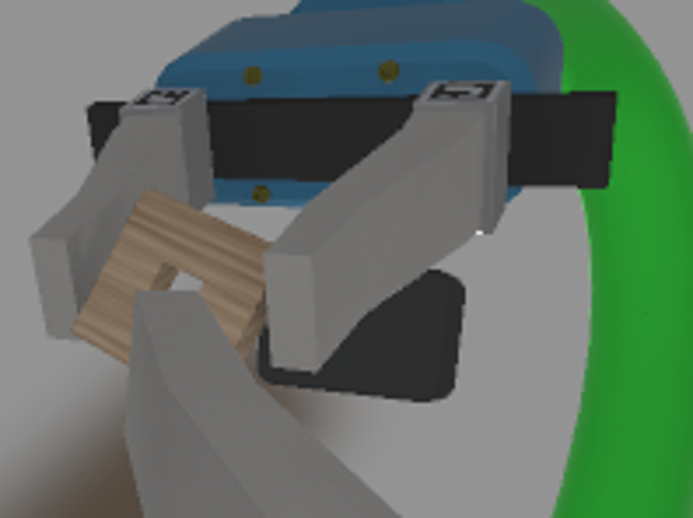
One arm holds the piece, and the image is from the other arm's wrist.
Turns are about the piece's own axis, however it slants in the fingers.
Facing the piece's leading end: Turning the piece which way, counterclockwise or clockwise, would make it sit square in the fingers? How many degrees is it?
counterclockwise, 20°
